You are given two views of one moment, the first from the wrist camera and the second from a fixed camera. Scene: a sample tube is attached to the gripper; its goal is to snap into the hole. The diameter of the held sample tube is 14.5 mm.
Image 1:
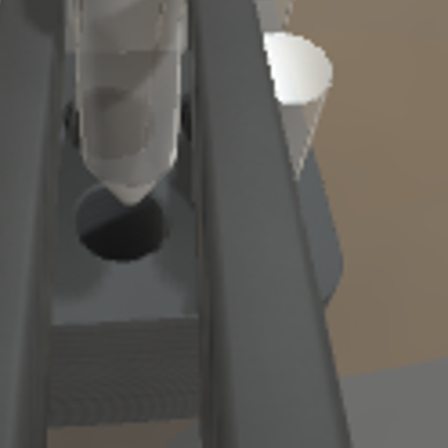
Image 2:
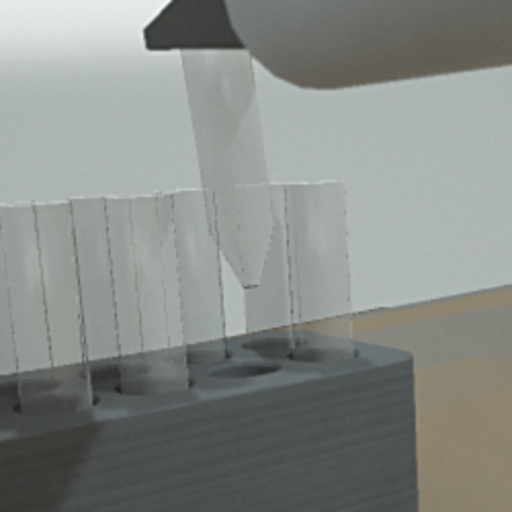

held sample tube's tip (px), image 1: (129, 195)
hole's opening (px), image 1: (121, 220)
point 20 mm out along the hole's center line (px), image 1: (130, 156)
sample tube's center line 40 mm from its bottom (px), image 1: (128, 28)
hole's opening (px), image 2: (243, 369)
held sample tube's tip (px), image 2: (251, 286)
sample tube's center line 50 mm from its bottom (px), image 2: (215, 53)
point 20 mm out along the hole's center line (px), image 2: (237, 283)
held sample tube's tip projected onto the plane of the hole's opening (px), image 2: (257, 375)
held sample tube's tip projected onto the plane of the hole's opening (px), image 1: (120, 258)

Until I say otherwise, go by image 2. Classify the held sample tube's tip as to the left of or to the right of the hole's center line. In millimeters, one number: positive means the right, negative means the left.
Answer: +3.0

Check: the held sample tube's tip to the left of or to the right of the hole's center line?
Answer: right

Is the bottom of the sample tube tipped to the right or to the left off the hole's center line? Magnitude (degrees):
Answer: right, 5 degrees

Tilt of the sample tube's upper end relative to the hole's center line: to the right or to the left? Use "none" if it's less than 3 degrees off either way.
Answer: left

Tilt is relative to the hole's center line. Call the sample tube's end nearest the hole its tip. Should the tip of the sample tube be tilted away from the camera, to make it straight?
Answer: No

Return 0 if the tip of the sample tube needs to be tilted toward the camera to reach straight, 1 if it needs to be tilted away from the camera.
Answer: 0

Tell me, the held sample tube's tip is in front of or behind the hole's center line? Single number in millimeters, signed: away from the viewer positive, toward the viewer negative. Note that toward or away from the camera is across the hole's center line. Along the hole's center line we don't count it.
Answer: -7.4
